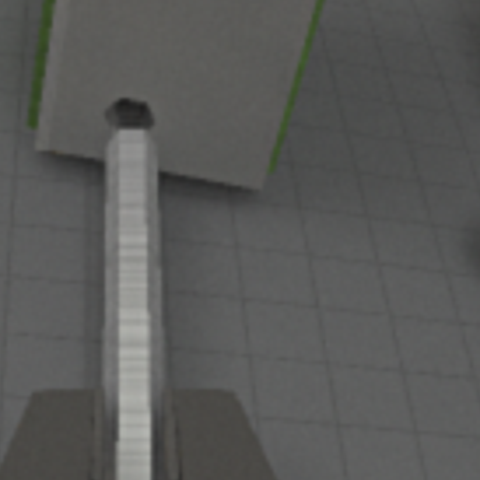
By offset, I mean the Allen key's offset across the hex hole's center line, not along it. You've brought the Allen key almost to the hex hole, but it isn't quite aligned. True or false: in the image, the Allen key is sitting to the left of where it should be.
False
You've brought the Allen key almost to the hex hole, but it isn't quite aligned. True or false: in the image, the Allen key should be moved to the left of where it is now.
True
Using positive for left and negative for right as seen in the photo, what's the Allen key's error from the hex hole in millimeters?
-1 mm
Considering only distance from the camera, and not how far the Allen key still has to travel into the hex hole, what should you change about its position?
Move it closer to the camera
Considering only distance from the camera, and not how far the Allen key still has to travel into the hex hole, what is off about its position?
It is too far from the camera
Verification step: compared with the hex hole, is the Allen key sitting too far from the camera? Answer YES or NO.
YES
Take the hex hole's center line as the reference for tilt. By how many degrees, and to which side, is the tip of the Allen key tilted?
6° to the left
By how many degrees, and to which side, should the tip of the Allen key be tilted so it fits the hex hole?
6° to the right
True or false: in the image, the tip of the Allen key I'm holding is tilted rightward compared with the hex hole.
False
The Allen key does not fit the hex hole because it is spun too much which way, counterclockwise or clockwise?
counterclockwise
